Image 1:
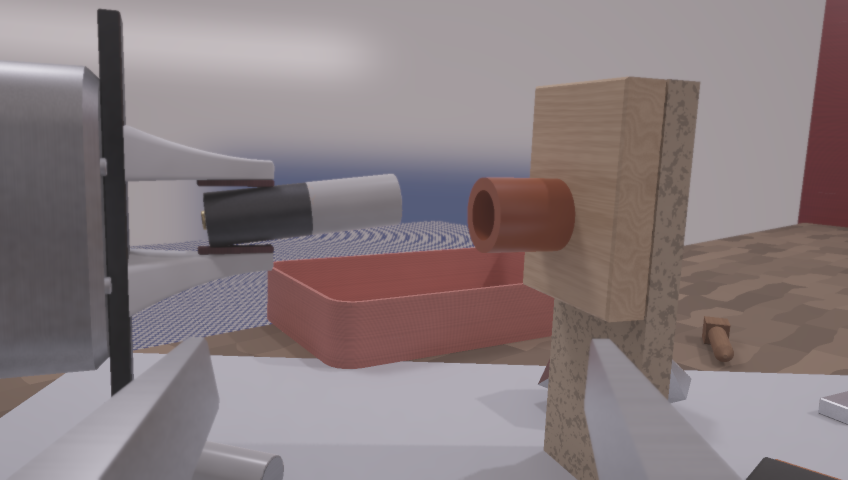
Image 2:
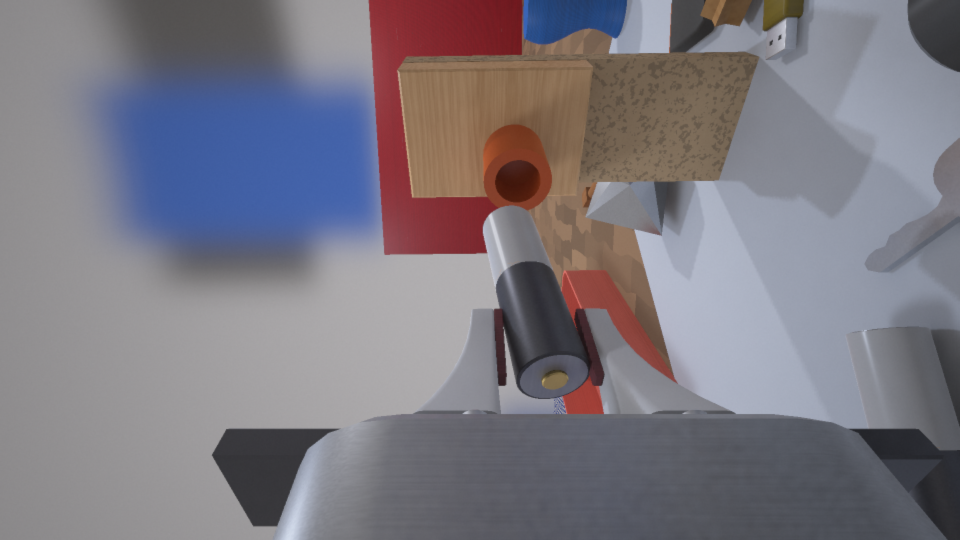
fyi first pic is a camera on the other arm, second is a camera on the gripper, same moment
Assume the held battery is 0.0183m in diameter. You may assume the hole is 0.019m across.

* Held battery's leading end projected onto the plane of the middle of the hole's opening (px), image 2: [503, 186]
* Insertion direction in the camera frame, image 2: [0.00, -0.58, 0.81]
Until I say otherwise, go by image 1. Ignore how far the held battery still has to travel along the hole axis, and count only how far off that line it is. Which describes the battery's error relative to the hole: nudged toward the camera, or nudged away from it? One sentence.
It's nudged away from the camera.
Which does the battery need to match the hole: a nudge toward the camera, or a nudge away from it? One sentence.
It needs a nudge toward the camera.
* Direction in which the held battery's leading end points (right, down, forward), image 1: [0.95, -0.12, 0.28]
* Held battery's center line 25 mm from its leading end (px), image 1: [326, 206]
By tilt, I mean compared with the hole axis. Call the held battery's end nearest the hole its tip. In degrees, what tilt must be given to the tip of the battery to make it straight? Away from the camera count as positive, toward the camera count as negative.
+4°
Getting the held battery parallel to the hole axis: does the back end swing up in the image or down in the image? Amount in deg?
6° up
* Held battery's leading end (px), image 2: [508, 227]
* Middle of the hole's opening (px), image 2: [517, 181]
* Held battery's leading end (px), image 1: [395, 199]
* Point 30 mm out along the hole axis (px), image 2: [523, 216]
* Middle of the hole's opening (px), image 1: [483, 215]
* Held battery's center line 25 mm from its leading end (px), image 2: [521, 271]
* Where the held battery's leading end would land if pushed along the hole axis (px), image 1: [481, 199]
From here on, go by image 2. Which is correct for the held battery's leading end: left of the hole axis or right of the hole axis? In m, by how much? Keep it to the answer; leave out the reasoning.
0.0060 m left
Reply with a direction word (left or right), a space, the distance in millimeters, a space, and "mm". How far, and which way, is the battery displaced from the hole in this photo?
left 6.0 mm
